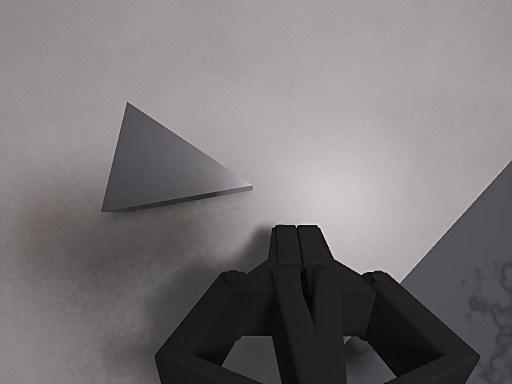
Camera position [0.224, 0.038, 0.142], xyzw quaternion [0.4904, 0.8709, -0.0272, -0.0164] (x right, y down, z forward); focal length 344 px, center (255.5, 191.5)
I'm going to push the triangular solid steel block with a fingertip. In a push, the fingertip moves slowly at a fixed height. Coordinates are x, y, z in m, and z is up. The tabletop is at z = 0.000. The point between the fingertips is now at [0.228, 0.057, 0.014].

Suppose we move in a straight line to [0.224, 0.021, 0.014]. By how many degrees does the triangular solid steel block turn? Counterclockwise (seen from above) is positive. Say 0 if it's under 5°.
25

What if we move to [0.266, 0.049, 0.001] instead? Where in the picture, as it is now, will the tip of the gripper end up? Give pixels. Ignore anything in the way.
[224, 316]

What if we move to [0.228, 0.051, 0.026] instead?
[281, 241]
